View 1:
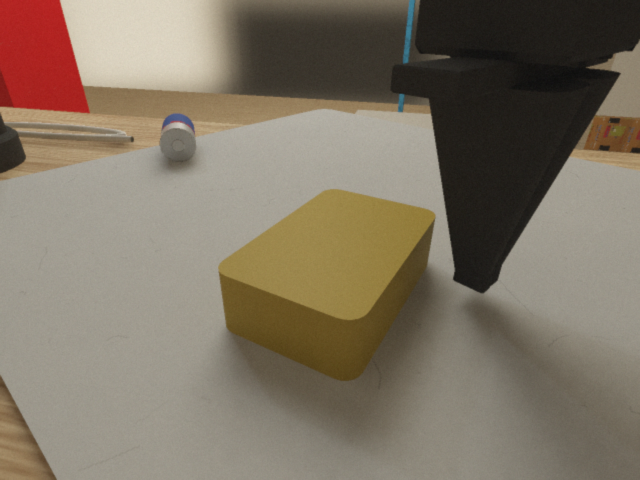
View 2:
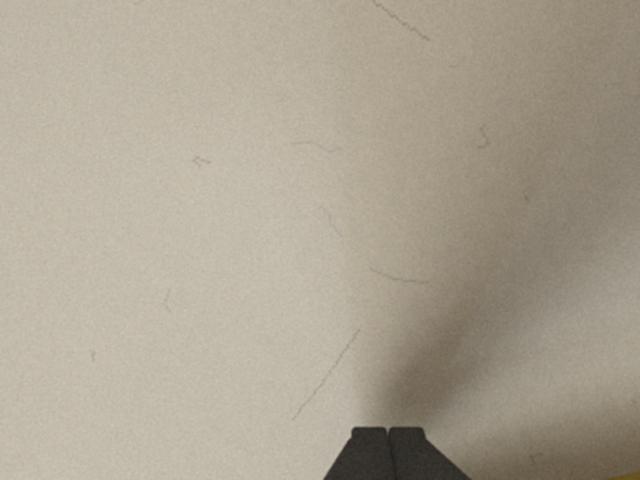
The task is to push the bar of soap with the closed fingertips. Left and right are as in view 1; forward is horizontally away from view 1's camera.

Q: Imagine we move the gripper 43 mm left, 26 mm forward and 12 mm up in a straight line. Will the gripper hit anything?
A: Yes.
